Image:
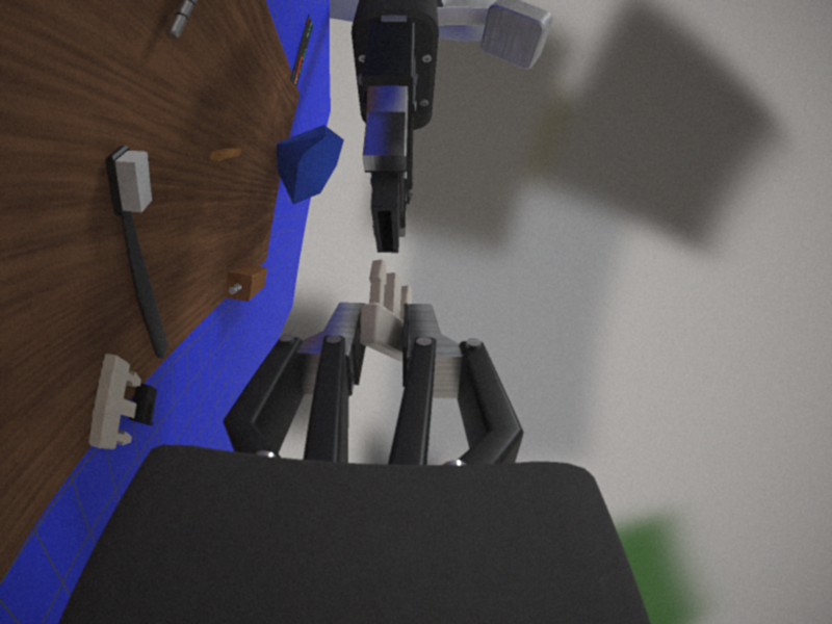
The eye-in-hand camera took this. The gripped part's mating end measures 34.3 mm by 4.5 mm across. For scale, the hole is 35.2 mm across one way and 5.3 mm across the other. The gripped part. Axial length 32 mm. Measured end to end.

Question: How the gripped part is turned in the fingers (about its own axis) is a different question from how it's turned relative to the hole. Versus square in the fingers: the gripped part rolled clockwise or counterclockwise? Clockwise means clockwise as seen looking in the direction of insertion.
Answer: counterclockwise
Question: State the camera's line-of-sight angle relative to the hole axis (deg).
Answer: 61
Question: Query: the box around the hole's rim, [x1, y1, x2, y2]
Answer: [377, 210, 393, 251]
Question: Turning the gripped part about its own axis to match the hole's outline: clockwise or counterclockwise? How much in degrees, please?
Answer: 21° clockwise
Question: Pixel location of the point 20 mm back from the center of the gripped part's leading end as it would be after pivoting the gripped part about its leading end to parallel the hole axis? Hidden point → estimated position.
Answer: (391, 323)
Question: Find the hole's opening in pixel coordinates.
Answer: (386, 232)
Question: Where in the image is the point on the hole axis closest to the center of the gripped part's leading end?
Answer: (384, 275)
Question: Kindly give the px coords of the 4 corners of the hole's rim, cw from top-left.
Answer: (377, 210), (391, 210), (393, 251), (382, 250)
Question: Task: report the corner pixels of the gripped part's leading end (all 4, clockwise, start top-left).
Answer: (371, 260), (382, 259), (411, 288), (402, 289)
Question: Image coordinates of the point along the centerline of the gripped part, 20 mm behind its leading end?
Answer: (390, 323)
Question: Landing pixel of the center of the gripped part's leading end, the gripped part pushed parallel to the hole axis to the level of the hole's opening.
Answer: (395, 232)
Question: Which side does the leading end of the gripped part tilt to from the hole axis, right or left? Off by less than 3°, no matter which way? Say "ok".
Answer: ok
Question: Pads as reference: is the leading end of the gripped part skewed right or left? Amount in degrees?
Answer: 1° right
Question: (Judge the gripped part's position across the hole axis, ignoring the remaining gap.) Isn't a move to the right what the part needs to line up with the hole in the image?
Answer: No
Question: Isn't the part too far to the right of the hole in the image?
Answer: Yes
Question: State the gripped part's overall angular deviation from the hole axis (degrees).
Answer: 1
